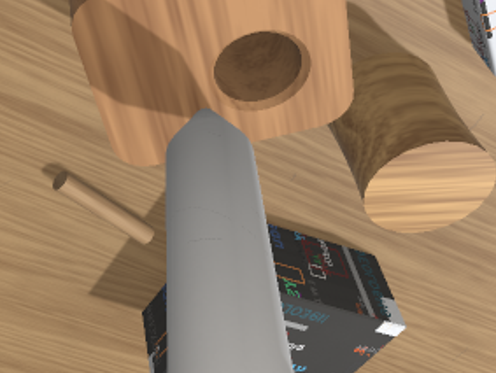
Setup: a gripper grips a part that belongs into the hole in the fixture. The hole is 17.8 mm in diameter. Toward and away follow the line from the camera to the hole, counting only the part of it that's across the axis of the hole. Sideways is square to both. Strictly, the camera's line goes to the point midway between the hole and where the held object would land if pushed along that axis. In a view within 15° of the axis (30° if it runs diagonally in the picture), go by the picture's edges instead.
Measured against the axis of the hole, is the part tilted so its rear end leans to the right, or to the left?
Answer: left
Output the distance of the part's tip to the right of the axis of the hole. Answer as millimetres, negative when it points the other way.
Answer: -13.0
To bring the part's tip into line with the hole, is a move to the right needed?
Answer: yes
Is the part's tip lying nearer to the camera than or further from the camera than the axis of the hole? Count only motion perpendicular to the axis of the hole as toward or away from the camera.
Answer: further
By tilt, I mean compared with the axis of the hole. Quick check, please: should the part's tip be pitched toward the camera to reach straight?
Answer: Yes
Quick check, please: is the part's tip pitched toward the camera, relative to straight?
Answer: No
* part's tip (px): [205, 116]
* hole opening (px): [259, 72]
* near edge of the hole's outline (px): [249, 38]
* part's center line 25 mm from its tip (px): [212, 189]
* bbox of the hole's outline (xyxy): [215, 35, 303, 105]
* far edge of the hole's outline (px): [268, 103]
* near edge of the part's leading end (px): [202, 108]
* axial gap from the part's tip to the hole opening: 0.6 mm
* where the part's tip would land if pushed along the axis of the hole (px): [205, 114]
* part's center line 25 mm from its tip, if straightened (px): [230, 206]
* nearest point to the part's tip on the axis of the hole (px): [259, 73]
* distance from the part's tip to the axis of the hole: 14.6 mm
